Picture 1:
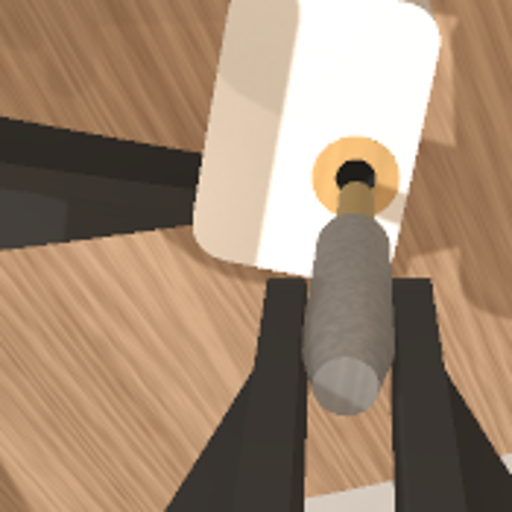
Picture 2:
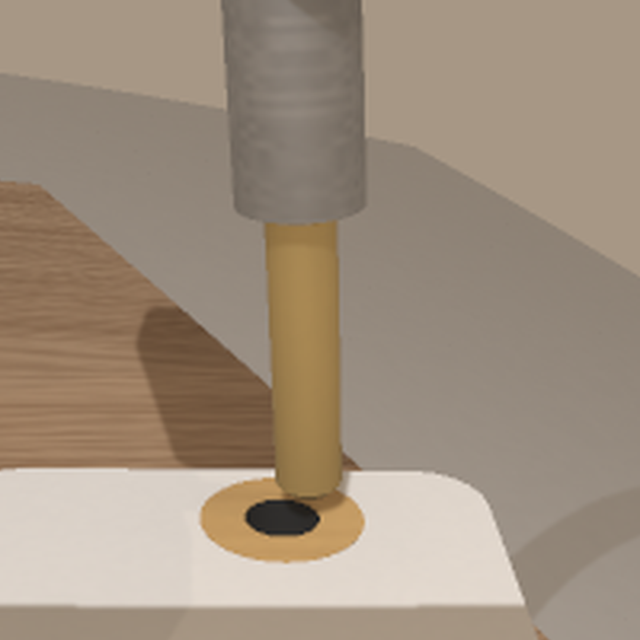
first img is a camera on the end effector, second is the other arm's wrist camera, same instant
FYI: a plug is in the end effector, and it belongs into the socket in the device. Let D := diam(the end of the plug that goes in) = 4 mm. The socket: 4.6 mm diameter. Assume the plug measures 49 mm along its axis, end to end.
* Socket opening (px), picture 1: [355, 178]
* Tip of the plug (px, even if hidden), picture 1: [356, 197]
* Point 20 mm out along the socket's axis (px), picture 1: [355, 245]
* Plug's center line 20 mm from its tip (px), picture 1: [352, 255]
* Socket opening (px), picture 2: [282, 518]
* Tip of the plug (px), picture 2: [309, 487]
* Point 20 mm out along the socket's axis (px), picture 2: [292, 200]
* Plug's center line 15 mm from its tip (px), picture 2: [302, 255]
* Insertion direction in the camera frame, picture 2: [-0.01, 0.87, 0.49]
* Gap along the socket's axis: 1.9 mm
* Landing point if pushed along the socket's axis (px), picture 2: [307, 515]
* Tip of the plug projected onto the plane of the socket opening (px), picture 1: [356, 191]

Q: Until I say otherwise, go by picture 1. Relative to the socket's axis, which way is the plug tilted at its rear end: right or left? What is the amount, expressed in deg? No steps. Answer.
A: 1° left

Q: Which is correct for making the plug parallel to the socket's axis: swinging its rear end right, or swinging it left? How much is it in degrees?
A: 1° right

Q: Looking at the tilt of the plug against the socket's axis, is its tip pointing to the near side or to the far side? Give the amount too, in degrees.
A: 4° to the far side

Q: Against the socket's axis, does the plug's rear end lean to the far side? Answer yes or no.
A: No

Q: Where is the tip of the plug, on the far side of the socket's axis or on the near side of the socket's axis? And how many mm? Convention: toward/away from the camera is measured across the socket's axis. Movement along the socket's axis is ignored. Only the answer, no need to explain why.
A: 1.6 mm to the far side

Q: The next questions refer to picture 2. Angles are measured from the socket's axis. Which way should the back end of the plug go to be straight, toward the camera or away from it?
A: Away from the camera, by 2°.

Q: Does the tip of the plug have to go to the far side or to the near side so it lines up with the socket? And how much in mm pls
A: 0.5 mm to the near side
